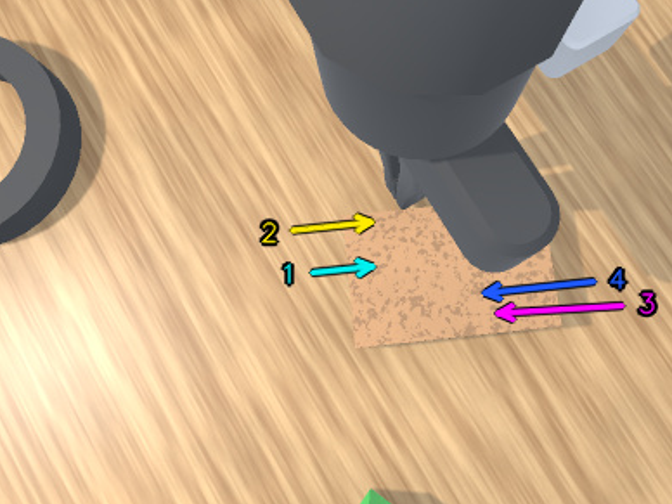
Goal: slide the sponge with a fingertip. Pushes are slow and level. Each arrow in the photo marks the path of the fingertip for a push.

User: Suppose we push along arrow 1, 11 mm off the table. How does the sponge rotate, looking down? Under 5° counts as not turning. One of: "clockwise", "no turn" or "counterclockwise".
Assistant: no turn
